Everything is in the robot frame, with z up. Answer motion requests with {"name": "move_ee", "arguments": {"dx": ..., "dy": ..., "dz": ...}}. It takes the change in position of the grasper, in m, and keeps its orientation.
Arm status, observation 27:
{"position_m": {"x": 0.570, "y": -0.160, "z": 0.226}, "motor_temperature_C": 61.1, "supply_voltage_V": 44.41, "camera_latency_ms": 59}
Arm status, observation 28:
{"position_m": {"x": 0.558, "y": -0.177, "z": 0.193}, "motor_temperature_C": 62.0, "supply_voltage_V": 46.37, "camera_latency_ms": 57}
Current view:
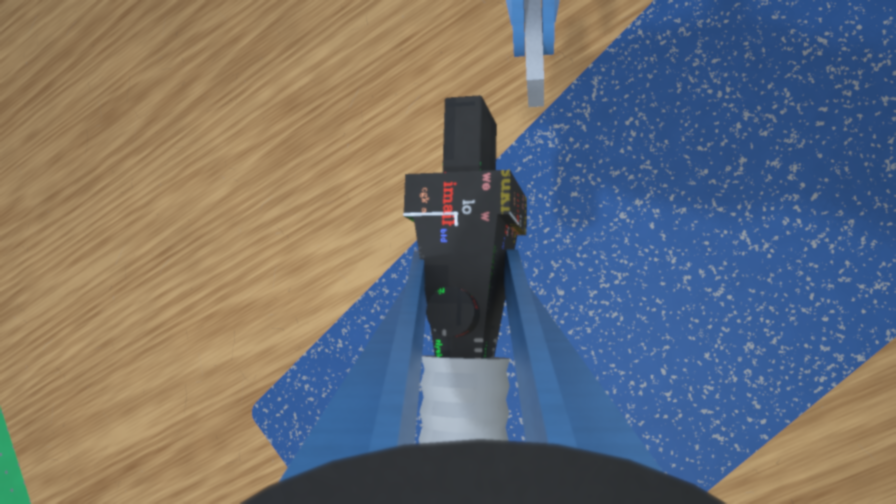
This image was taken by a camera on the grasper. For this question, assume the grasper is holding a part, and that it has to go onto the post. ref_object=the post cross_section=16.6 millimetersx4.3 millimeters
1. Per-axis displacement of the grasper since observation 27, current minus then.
{"x": -0.012, "y": -0.017, "z": -0.033}
